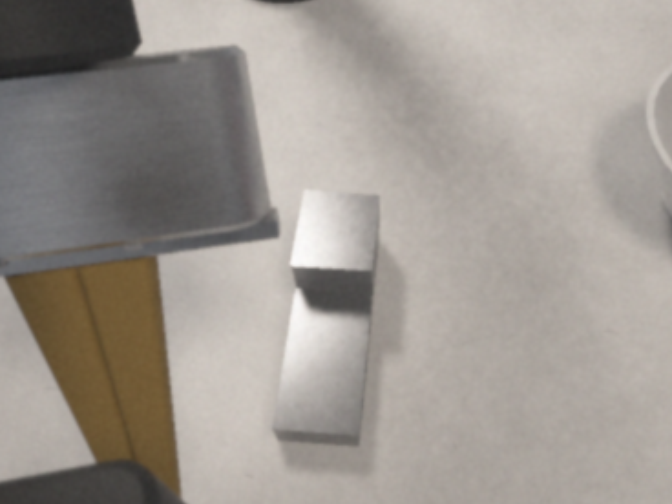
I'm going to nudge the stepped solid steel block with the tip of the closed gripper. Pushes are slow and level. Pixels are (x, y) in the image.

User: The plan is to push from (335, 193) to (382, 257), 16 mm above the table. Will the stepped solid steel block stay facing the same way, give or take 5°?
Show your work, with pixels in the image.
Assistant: In the image, it goes mostly down.
The center of mass is at (334, 296).
The push's line passes right of the center of mass.
Pushing down, right of the center of mass, turns it clockwise.
Answer: No
